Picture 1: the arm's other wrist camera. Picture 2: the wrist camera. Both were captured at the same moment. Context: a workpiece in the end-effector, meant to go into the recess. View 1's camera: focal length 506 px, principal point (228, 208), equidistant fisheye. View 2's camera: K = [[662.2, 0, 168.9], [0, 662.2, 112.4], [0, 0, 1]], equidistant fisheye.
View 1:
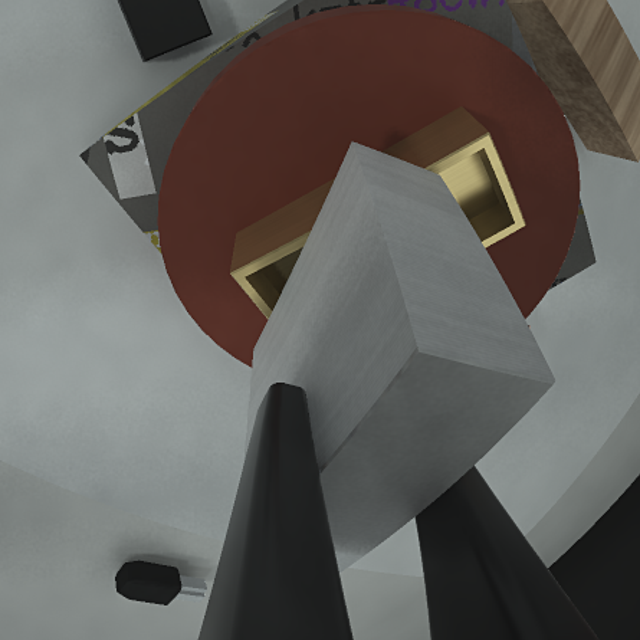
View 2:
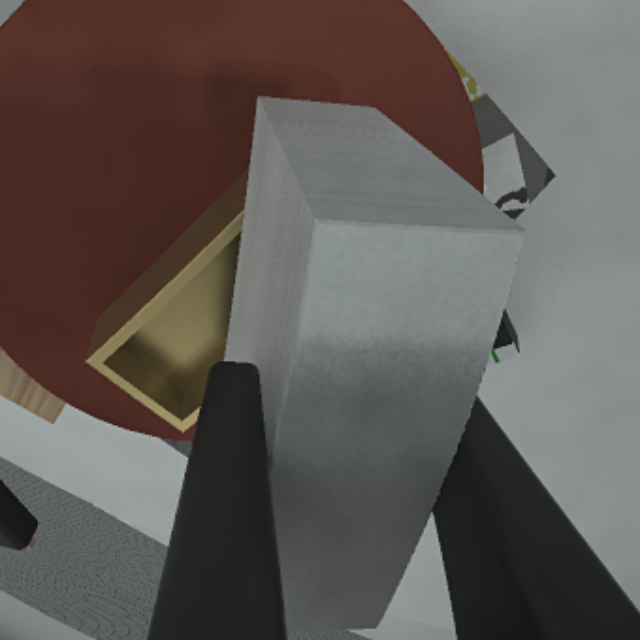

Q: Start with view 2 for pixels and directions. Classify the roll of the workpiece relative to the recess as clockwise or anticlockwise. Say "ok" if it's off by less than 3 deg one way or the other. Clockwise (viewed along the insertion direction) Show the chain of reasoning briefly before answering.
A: Across its leading end, its midline runs from (238, 257) to (347, 264)
Matched to the recess, that would run from (253, 226) to (331, 293)
So it's rolled about 37° anticlockwise
So: Anticlockwise
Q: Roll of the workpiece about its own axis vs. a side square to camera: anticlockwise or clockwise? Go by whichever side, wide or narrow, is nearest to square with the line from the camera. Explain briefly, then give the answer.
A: Across its leading end, its midline runs from (238, 257) to (347, 264)
Square to the camera, that would run from (240, 278) to (346, 243)
So it's rolled about 24° clockwise
So: Clockwise
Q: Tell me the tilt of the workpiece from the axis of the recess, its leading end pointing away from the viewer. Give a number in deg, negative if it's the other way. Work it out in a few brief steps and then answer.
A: If it were straight, the workpiece would be seen about 26° from end-on
It's seen about 26° from end-on
Its rear end leans 26 - 26 = 0°
So: 0
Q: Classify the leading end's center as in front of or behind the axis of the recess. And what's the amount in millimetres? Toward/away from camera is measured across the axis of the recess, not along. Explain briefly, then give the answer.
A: View 2: leading end at (293, 261), recess at (249, 298)
View 1: leading end at (339, 271), recess at (382, 251)
Let g be the gap along the axis, d the offset away from view 2's camera, and s the offset to the right in view 2
s ≈ 9.1 mm
In view 2 it looks -5.2 mm out along the axis: 0.48 g + 0.88 d - 0.07 s = -5.2
In view 1 it looks 1.5 mm out along the axis: 0.57 g - 0.77 d - 0.3 s = 1.5
Solving: g = 0.2 mm, d = -5.3 mm
So: 5.3 mm in front
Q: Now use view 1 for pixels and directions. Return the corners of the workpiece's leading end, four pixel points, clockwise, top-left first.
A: (351, 140), (439, 174), (326, 368), (253, 348)
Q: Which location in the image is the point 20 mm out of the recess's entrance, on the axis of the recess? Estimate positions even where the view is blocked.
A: (399, 310)
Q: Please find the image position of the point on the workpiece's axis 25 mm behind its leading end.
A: (350, 351)
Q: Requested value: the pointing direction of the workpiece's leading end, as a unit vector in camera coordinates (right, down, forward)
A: [0.10, -0.47, 0.88]
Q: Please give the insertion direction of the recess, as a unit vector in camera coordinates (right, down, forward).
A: [0.10, -0.47, 0.88]
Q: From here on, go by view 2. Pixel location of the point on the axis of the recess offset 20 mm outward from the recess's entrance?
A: (258, 358)
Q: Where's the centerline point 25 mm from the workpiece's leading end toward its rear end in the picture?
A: (315, 333)
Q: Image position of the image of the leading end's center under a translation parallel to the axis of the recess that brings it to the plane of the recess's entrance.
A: (293, 261)
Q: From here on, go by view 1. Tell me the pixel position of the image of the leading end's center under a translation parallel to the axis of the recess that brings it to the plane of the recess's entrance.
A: (339, 271)
